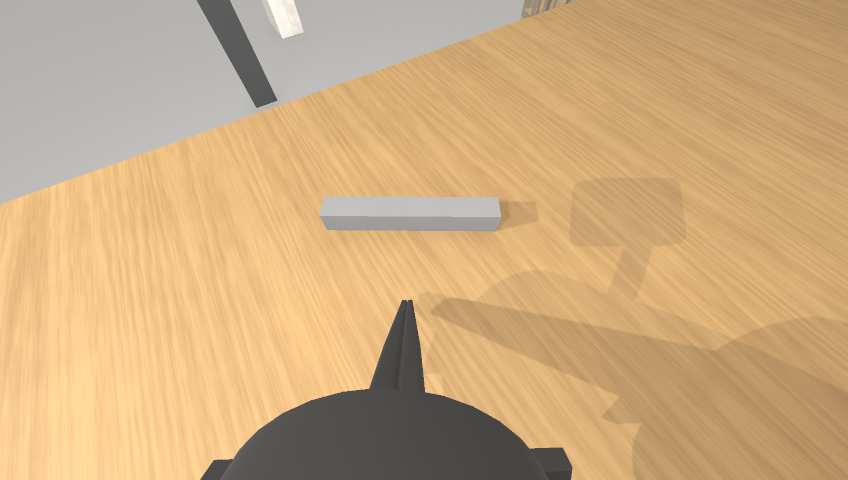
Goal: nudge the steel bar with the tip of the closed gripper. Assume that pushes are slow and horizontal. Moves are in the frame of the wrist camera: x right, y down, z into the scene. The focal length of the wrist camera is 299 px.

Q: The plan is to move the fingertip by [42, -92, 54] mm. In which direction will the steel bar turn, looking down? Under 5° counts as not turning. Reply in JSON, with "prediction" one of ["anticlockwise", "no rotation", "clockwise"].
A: {"prediction": "anticlockwise"}

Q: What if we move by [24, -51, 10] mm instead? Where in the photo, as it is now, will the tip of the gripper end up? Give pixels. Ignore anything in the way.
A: [447, 222]

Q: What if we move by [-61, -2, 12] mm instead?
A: [313, 298]

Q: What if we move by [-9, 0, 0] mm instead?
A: [391, 306]
